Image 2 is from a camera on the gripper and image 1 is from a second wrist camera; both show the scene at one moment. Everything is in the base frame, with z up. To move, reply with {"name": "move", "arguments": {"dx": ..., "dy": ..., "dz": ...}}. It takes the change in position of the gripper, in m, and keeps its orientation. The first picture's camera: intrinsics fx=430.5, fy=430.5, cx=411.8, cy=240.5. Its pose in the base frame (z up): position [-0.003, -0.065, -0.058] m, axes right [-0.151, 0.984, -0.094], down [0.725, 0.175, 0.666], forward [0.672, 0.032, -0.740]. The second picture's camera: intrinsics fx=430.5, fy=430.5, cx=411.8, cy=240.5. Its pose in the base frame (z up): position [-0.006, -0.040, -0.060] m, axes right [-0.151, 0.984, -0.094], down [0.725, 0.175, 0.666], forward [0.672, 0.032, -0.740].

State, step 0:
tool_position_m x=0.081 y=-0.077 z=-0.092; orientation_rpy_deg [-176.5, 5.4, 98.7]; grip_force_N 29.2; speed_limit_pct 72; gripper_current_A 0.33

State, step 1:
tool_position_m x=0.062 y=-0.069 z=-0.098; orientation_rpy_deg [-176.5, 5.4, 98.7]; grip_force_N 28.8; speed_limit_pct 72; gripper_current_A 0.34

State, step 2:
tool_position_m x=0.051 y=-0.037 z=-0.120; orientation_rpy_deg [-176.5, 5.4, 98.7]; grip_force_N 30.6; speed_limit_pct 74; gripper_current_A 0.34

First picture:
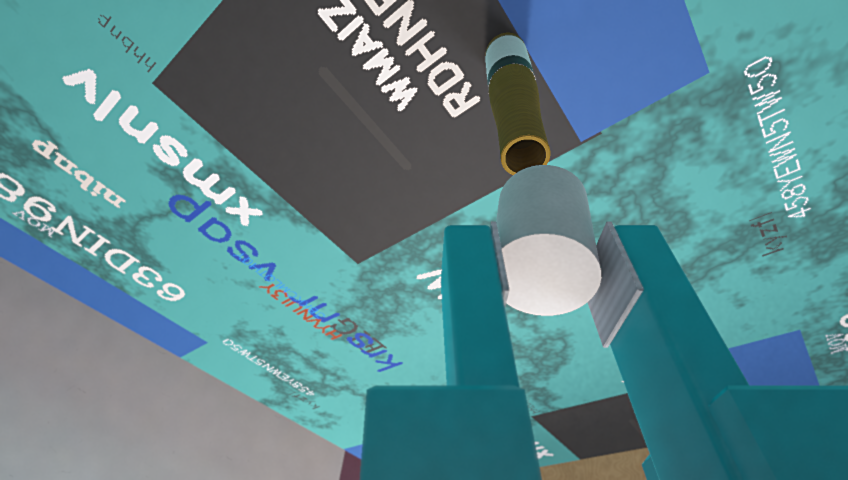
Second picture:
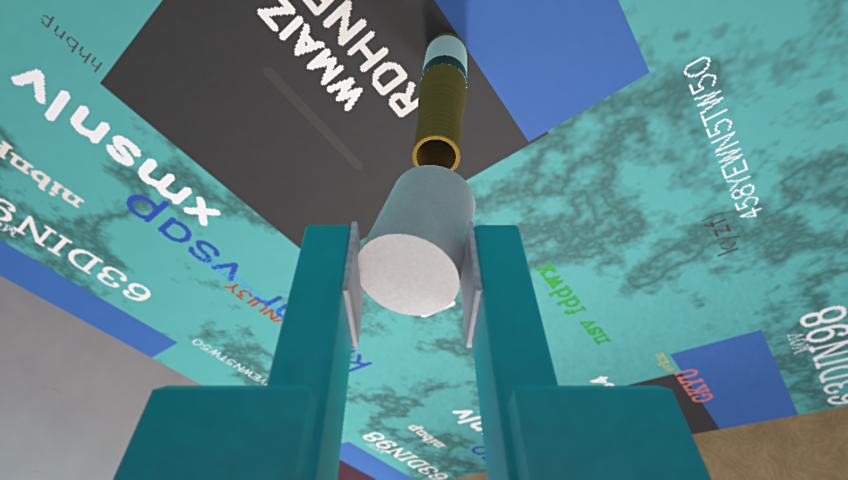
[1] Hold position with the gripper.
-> {"name": "move", "arguments": {"dx": 0.000, "dy": 0.000, "dz": 0.000}}

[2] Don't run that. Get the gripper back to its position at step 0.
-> {"name": "move", "arguments": {"dx": 0.030, "dy": -0.040, "dz": 0.028}}

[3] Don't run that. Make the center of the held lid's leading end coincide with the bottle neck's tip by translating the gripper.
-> {"name": "move", "arguments": {"dx": 0.003, "dy": 0.000, "dz": -0.025}}
